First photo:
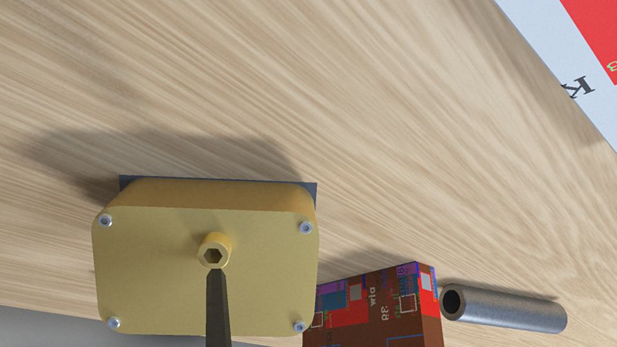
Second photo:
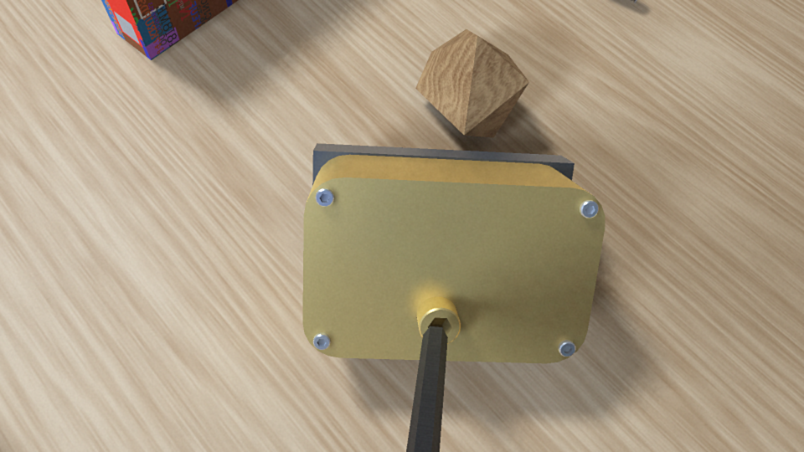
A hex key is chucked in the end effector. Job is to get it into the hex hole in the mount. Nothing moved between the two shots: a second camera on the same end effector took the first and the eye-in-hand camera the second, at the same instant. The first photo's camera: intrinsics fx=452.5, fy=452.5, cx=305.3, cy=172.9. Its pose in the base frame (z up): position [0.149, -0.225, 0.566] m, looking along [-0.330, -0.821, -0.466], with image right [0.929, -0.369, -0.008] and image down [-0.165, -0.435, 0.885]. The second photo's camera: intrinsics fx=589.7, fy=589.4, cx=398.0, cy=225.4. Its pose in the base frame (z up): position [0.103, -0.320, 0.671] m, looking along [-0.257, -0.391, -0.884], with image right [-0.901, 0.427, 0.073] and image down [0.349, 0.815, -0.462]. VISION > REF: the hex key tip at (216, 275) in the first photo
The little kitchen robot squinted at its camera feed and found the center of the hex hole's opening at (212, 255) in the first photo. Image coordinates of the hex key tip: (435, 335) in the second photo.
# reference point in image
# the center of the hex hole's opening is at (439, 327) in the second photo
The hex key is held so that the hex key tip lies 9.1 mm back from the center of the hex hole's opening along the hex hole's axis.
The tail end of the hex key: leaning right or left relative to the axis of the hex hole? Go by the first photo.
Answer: right
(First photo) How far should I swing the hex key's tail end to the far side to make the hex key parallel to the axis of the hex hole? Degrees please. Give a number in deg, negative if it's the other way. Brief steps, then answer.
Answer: Leading end at (216, 275)
30 mm back along its center line: (217, 324)
If it were straight, that would be at (199, 333)
The difference has a component of 11.7 px to the near side
At about 3.2 px/mm, that's 11.7 / 3.2 = 3.7 mm
Its tail end leans asin(3.7 / 30) = 7° that way, so its leading end points to the far side
So: 7
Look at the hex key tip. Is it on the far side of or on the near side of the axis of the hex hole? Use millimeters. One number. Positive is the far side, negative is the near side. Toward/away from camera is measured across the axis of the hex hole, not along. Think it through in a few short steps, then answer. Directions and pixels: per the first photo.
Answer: The first photo: leading end at (216, 275), hex hole at (212, 255)
The second photo: leading end at (435, 335), hex hole at (439, 327)
Let g be the gap along the axis, d the offset away from the first photo's camera, and s the offset to the right in the first photo
s ≈ 2.9 mm
In the first photo it looks 5.9 mm out along the axis: 0.48 g + 0.88 d - 0.02 s = 5.9
In the second photo it looks 1.6 mm out along the axis: 0.47 g - 0.75 d - 0.46 s = 1.6
Solving: g = 9.1 mm, d = 1.8 mm
So: 1.8
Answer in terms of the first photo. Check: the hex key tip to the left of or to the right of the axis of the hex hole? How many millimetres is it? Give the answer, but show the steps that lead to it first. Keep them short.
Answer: Leading end at (216, 275), hex hole at (212, 255)
Gap along the axis ≈ 9.1 mm
Pushed straight in, it lands at (219, 262)
Its miss has a component of 8.4 px right
Scale that way ≈ 2.89 px/mm
Offset = 8.4 / 2.89 = 2.9 mm
So: 2.9 mm right
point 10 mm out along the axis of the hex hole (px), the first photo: (208, 270)
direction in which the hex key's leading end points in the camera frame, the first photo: [-0.21, -0.22, 0.95]
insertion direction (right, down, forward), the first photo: [-0.05, -0.30, 0.95]
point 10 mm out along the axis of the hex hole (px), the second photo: (444, 345)
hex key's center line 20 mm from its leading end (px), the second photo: (430, 383)
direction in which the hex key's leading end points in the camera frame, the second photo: [0.12, -0.37, 0.92]
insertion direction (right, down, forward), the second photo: [-0.05, -0.30, 0.95]
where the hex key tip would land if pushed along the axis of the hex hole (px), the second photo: (431, 319)
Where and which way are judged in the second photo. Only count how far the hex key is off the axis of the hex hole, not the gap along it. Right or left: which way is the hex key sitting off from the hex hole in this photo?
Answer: left
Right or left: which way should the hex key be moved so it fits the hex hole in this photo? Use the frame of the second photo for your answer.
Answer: right
